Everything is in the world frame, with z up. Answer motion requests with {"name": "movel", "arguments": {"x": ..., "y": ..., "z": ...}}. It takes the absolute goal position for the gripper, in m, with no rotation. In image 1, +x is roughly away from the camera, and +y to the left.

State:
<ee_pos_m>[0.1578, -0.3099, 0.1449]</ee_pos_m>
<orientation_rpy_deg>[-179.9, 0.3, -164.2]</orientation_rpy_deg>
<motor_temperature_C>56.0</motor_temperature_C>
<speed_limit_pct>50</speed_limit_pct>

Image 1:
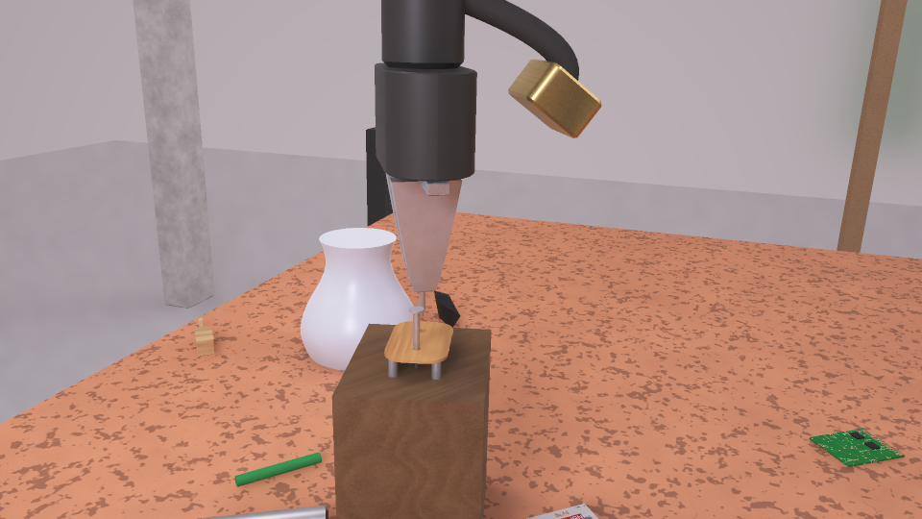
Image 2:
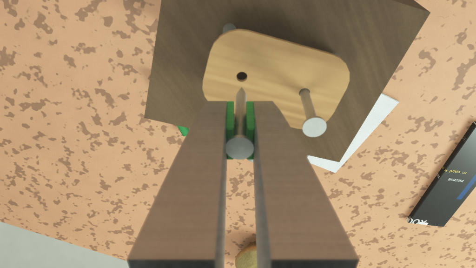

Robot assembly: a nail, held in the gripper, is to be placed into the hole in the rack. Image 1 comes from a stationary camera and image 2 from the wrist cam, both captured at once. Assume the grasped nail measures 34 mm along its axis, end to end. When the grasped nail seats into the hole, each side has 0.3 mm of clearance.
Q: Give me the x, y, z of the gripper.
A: [0.1578, -0.3099, 0.1449]
